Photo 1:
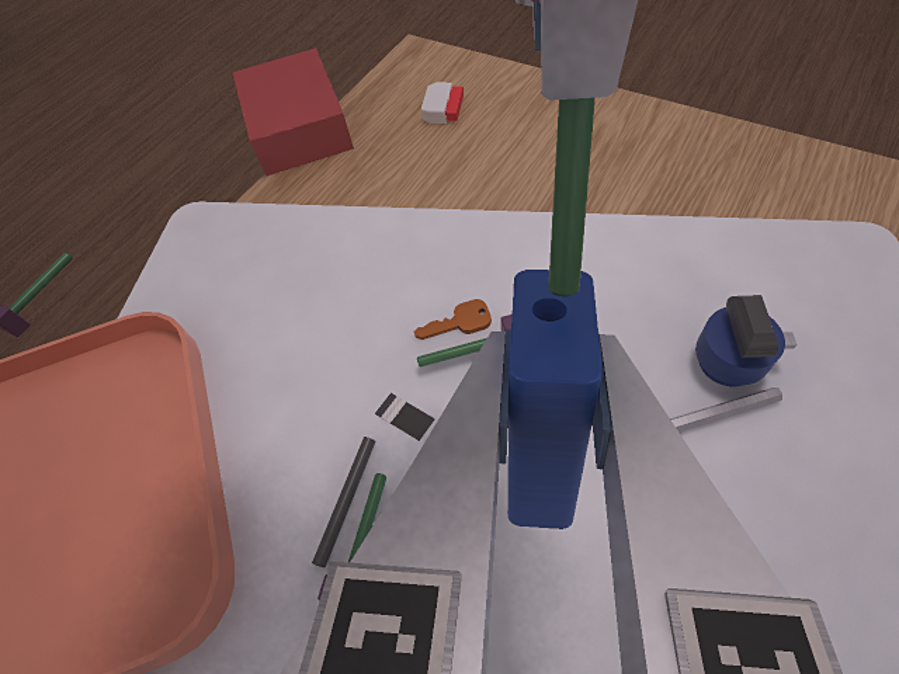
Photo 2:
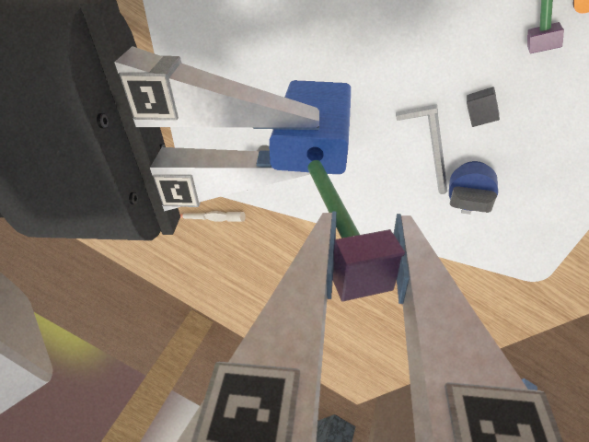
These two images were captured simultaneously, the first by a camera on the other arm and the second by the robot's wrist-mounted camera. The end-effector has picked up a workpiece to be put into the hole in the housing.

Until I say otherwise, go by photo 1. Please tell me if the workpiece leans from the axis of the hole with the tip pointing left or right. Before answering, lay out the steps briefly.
Tip at (563, 293)
30 mm back along its center line: (575, 115)
If it were straight, that would be at (580, 134)
The difference has a component of 5.4 px left
At about 6.67 px/mm, that's 5.4 / 6.67 = 0.8 mm
Its rear end leans asin(0.8 / 30) = 2° that way, so its tip points right
=> Right
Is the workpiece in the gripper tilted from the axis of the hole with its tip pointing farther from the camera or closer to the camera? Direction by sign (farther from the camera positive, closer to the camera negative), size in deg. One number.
-22
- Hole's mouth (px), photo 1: (549, 309)
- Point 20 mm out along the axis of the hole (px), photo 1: (556, 218)
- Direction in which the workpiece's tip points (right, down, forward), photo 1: [0.02, 0.91, 0.42]
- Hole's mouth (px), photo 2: (315, 154)
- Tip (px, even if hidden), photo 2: (314, 165)
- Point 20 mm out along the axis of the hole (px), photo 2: (309, 185)
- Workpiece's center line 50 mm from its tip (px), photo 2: (363, 261)
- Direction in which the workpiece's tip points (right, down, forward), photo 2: [-0.25, -0.67, 0.70]
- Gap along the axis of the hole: 4.1 mm
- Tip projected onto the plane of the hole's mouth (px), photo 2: (315, 159)
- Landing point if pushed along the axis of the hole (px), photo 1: (561, 309)
